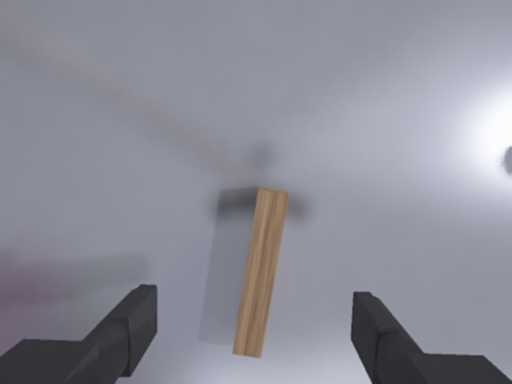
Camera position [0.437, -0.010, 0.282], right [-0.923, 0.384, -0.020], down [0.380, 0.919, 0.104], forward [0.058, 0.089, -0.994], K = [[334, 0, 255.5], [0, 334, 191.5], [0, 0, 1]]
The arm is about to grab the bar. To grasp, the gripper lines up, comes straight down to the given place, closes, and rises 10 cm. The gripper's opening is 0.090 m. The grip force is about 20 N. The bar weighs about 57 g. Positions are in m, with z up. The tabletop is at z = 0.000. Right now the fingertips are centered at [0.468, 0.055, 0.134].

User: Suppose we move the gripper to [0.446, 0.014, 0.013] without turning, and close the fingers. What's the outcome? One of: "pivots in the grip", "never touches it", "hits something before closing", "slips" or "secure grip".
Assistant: secure grip
